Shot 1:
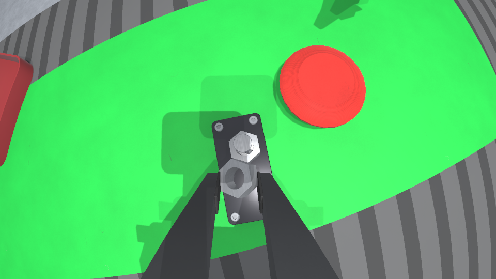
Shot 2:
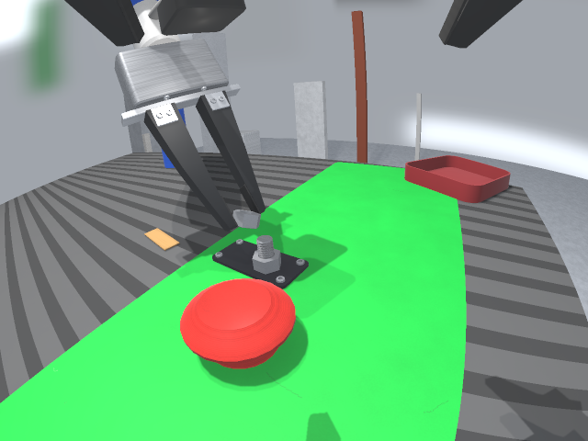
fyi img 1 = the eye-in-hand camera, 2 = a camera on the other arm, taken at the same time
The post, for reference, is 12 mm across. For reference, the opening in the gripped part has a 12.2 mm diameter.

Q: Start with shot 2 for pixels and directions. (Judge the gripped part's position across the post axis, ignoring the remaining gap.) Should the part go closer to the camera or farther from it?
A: Closer
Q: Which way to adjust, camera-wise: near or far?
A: Near.
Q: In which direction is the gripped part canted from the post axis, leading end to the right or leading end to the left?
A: left
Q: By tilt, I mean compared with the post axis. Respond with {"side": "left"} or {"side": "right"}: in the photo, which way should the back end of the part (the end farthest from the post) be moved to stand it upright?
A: {"side": "left"}
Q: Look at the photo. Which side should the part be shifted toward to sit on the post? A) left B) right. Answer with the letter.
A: B
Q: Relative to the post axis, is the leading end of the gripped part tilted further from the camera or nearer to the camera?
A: nearer
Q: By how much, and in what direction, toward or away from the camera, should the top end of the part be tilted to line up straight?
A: 15° toward the camera
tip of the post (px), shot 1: x=242, y=143
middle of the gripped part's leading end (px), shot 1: x=242, y=178
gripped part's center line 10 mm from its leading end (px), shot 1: x=234, y=178
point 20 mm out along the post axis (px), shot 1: x=239, y=136
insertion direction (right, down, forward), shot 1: [0.06, 0.19, 0.98]
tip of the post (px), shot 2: x=264, y=238
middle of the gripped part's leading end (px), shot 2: x=245, y=225
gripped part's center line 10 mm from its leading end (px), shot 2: x=247, y=212
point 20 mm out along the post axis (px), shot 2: x=261, y=212
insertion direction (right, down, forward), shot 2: [0.06, 0.90, 0.42]
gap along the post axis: 4.0 mm
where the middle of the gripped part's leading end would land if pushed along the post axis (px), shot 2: x=246, y=230
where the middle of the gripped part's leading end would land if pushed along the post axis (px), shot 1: x=243, y=178
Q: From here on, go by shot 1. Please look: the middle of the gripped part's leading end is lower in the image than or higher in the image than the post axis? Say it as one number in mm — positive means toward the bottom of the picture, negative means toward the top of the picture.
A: 21.5
